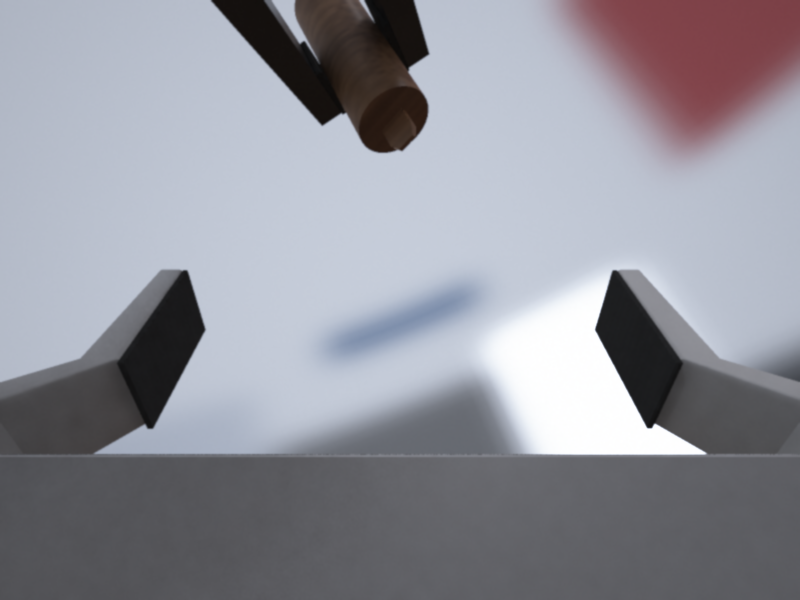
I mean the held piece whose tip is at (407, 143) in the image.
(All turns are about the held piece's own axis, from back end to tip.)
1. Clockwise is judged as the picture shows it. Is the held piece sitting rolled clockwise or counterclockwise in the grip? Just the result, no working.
Counterclockwise
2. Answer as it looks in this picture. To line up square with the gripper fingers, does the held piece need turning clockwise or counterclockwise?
Clockwise
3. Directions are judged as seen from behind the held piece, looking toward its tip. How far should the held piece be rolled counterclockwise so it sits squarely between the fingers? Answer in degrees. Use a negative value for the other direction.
20
